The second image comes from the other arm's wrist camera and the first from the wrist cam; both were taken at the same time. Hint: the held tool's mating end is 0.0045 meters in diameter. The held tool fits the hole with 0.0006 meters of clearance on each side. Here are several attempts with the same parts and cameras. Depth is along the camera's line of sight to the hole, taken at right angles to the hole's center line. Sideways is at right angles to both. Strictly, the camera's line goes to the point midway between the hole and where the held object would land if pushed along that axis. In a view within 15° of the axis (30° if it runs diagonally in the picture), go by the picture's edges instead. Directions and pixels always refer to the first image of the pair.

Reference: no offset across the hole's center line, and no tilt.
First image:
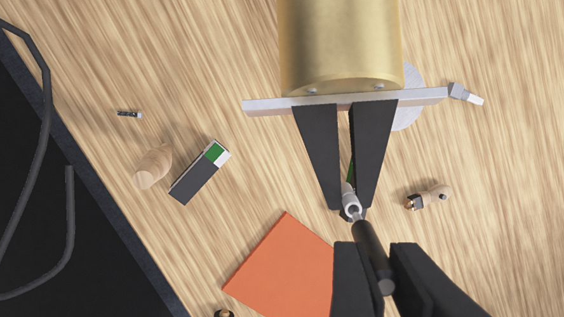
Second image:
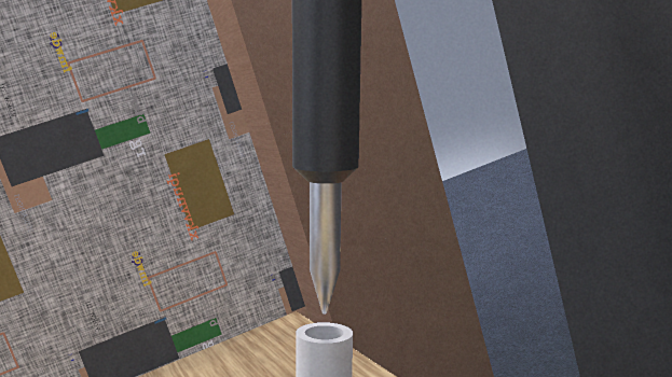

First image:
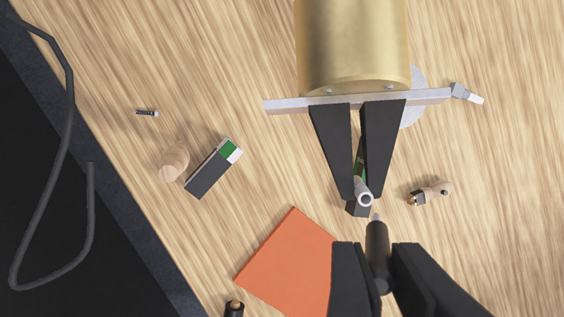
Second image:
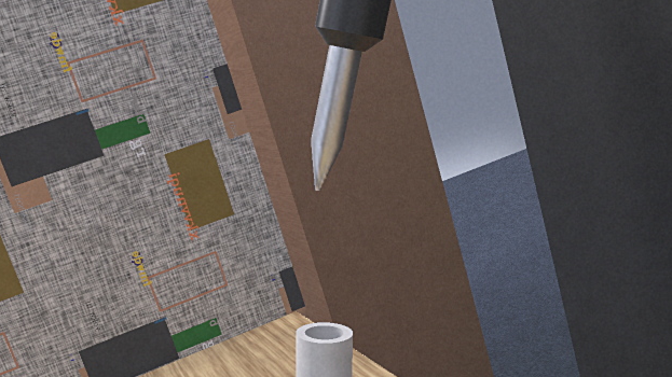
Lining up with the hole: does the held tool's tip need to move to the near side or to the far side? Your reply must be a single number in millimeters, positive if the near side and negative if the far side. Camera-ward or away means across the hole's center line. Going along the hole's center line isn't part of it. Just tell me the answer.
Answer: 1

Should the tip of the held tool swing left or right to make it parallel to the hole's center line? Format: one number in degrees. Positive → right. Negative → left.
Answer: -9.1
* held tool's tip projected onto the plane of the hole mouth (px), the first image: [367, 199]
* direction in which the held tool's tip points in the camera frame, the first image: [0.21, -0.21, 0.96]

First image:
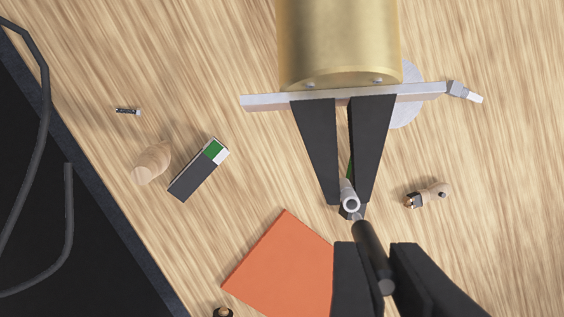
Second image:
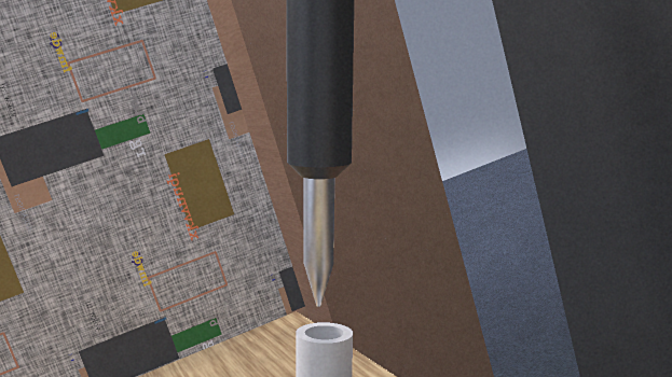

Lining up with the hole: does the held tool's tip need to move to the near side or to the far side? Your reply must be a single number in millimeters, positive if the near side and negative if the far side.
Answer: 3

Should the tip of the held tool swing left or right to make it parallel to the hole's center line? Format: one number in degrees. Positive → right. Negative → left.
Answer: 0.0
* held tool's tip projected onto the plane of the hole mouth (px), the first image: [353, 209]
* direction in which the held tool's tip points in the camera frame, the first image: [0.02, -0.22, 0.98]

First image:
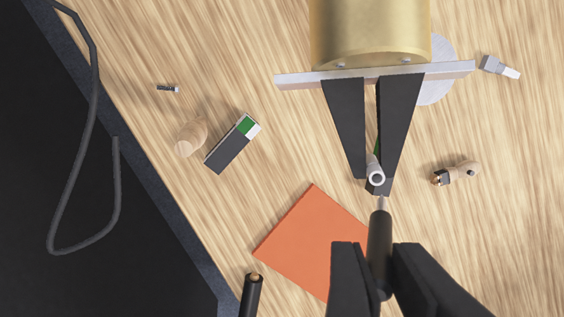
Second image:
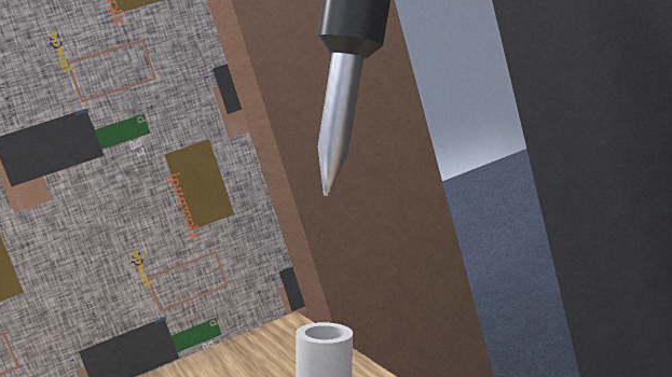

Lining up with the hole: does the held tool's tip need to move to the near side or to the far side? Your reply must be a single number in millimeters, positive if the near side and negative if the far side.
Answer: 1

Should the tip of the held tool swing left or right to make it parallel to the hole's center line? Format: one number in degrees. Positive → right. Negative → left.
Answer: -10.5
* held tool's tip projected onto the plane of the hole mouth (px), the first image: [376, 181]
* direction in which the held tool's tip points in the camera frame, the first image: [0.24, -0.40, 0.89]

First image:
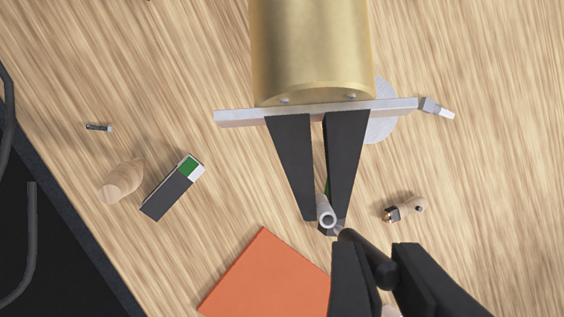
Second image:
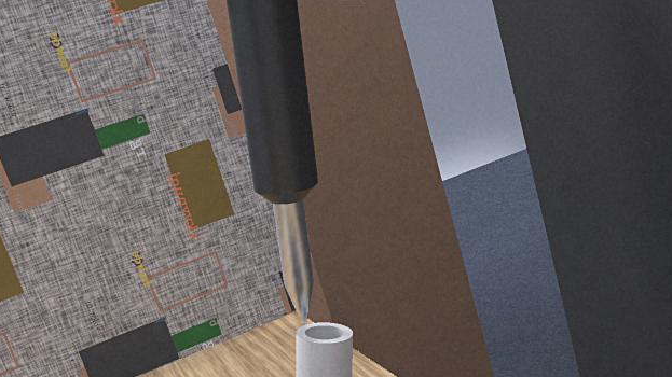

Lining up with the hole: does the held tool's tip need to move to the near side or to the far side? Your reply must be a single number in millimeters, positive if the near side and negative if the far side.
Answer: 4

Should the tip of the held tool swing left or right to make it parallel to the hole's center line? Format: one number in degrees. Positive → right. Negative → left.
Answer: 8.1
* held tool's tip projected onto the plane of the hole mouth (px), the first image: [334, 225]
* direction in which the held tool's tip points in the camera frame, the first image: [-0.16, -0.07, 0.99]

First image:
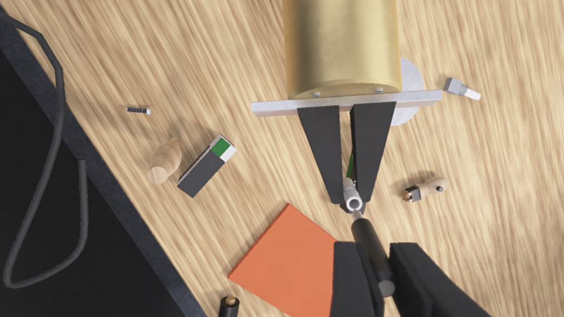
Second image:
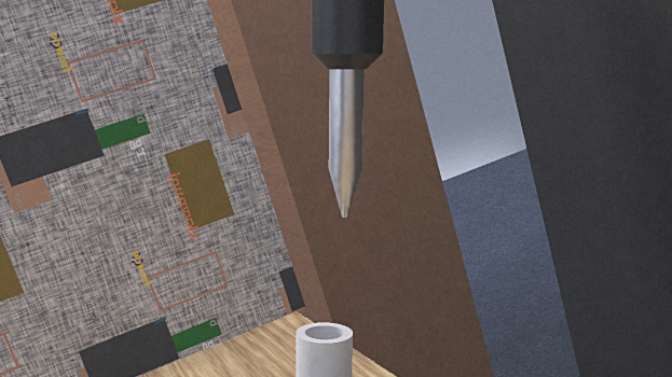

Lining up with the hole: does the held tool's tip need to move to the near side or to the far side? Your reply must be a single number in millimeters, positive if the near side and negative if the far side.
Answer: -5

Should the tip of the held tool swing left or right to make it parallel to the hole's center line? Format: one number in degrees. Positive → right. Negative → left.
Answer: 0.1
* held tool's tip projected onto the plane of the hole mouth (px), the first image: [349, 197]
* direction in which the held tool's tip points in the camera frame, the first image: [0.02, -0.24, 0.97]
